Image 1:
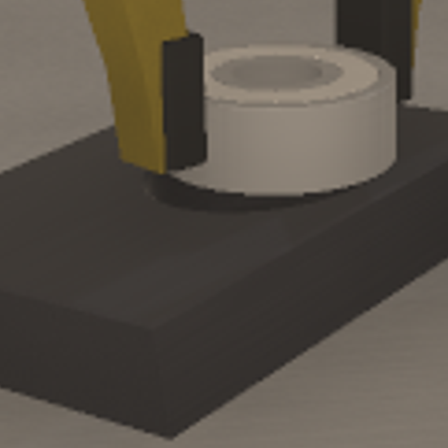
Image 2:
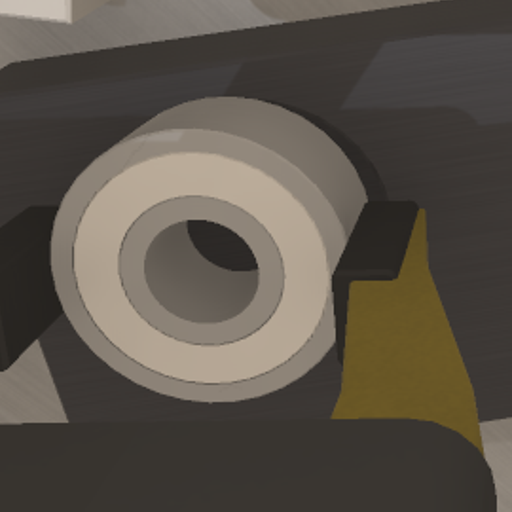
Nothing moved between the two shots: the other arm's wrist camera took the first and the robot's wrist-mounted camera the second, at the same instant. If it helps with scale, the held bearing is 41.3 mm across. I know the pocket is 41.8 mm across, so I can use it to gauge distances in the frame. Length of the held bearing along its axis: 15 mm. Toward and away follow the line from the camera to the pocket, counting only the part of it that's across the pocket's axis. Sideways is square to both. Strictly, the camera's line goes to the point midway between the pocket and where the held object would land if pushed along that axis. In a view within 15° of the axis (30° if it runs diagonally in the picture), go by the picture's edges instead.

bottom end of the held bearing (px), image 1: [278, 153]
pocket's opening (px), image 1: [266, 165]
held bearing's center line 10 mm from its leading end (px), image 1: [277, 99]
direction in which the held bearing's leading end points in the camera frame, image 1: [-0.03, 0.93, 0.37]
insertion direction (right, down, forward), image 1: [0.06, 0.92, 0.38]
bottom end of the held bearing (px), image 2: [237, 225]
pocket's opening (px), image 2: [253, 227]
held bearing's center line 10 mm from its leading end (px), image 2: [214, 256]
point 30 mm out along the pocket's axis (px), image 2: [196, 348]
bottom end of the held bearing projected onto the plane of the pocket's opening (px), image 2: [241, 218]
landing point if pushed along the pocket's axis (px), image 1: [280, 164]

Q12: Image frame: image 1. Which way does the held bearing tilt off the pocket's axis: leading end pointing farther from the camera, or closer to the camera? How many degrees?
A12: 0°

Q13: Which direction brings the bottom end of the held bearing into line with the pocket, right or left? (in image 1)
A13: left

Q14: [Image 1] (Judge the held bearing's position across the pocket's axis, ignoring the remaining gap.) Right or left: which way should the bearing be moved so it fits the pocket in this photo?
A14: left
